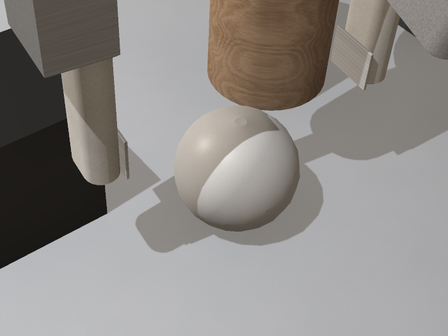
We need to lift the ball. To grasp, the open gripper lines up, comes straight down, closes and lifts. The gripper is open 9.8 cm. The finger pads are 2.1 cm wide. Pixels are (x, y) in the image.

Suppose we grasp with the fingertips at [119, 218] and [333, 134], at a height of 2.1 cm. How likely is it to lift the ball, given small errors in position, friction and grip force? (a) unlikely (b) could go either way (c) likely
c
